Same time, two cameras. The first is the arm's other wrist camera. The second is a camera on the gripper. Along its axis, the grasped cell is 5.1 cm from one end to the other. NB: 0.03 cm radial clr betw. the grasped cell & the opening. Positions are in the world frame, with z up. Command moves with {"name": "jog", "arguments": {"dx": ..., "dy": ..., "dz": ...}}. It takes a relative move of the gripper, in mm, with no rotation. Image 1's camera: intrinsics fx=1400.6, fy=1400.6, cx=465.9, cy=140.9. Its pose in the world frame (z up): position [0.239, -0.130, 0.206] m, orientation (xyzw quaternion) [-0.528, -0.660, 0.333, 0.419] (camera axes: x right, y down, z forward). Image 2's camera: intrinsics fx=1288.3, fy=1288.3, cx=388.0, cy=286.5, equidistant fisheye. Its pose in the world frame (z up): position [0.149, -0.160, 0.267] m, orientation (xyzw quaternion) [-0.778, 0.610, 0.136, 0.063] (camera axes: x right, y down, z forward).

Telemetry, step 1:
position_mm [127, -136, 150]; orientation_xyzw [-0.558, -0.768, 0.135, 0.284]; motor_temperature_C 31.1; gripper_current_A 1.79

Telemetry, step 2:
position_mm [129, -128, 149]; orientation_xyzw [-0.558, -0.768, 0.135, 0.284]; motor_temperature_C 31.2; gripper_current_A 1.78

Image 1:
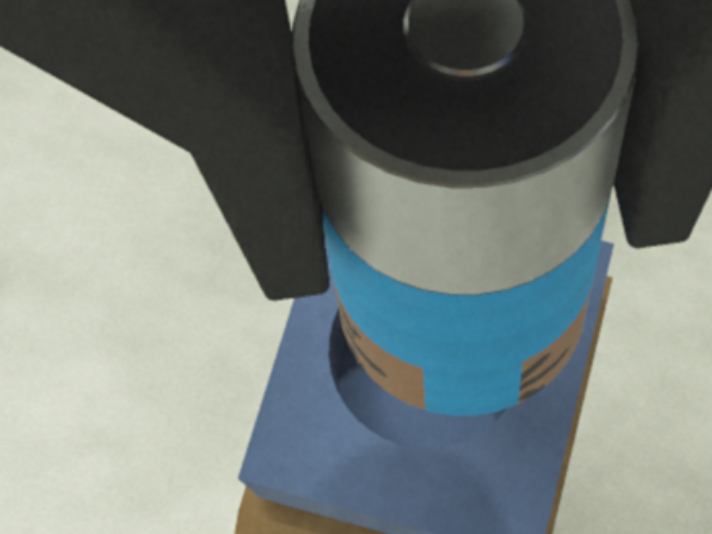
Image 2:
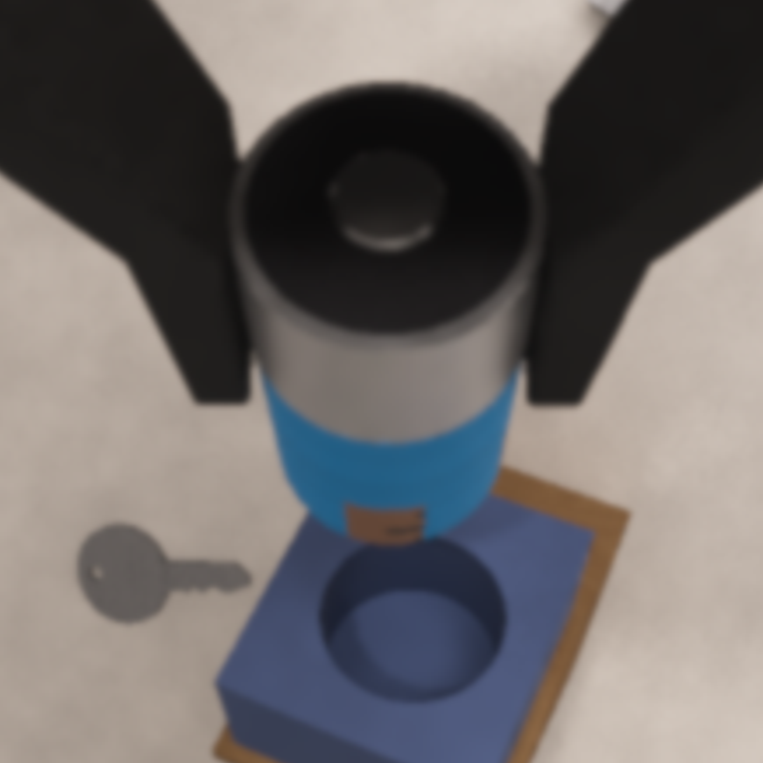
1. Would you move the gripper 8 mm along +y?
{"name": "jog", "arguments": {"dx": 0, "dy": 8, "dz": 0}}
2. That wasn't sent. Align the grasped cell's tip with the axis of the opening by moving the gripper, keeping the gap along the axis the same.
{"name": "jog", "arguments": {"dx": -2, "dy": -4, "dz": 1}}
